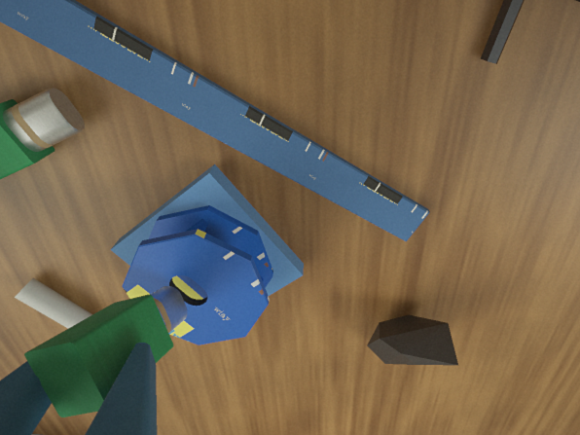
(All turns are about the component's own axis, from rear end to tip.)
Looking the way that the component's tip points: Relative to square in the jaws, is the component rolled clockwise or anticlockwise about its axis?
anticlockwise
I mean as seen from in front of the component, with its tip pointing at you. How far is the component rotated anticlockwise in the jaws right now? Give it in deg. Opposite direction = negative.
-18
